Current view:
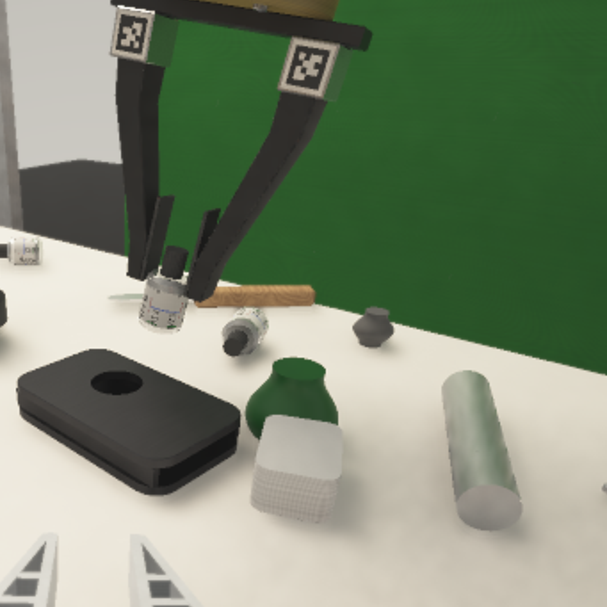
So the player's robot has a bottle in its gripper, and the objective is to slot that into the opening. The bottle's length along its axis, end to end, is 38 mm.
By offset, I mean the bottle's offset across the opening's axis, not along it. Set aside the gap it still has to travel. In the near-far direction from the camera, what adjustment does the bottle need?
Move it nearer the camera.
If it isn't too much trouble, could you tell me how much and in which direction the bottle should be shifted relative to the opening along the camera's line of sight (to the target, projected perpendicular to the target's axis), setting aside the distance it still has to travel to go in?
29 mm toward the camera
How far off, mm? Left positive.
-19 mm
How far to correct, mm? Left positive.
19 mm
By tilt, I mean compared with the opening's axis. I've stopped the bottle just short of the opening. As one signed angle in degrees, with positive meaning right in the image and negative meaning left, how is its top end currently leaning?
11°
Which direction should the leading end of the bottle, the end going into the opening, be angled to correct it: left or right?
right
